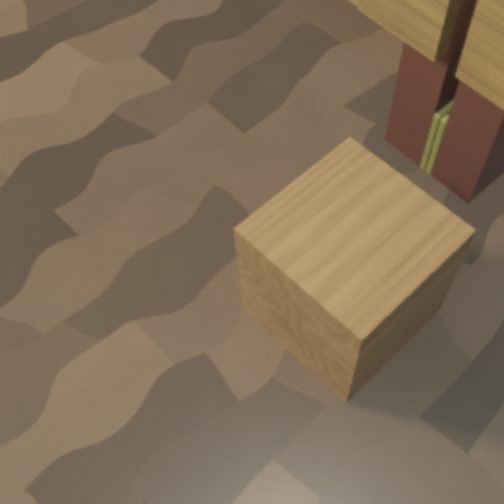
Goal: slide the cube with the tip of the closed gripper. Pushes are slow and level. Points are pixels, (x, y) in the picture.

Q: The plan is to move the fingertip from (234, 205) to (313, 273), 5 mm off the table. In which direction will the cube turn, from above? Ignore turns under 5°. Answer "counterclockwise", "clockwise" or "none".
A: none
